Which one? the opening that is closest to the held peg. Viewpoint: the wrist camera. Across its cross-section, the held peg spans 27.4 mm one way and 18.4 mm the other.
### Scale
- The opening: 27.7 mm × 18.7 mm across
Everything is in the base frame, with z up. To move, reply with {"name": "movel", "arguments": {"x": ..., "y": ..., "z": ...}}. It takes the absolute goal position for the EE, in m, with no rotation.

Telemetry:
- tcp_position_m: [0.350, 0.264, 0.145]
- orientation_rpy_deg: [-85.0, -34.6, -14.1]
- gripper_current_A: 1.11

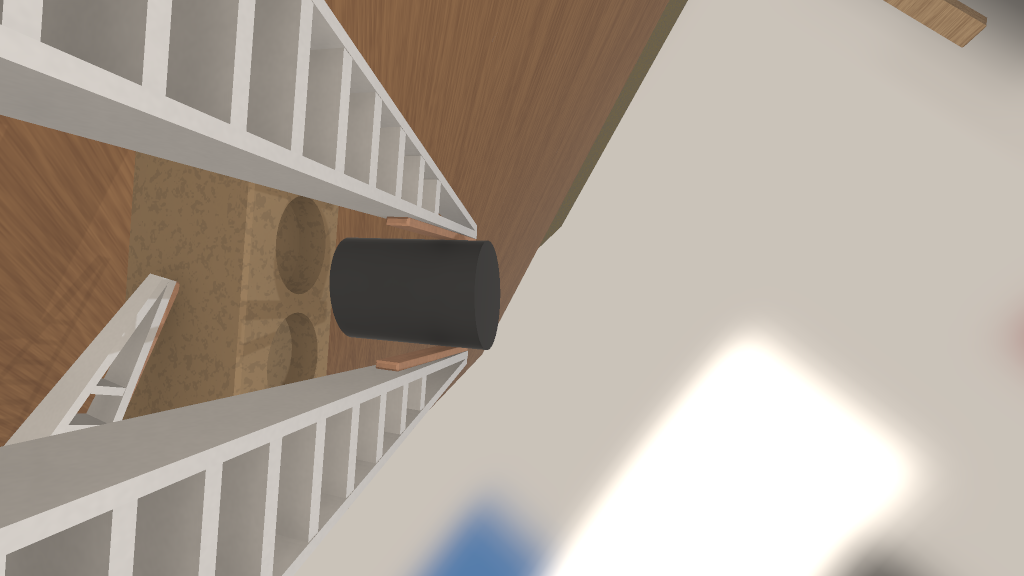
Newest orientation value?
[-85.0, -34.6, -14.1]
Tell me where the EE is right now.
[0.350, 0.264, 0.145]
